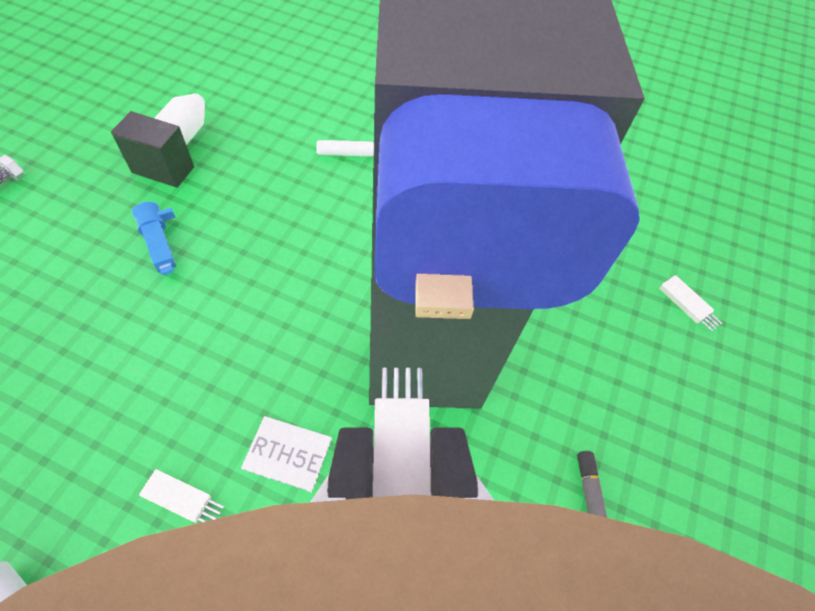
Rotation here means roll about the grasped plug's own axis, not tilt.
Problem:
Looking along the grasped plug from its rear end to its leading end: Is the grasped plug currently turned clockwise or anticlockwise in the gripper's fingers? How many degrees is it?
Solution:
Anticlockwise, 0.1°
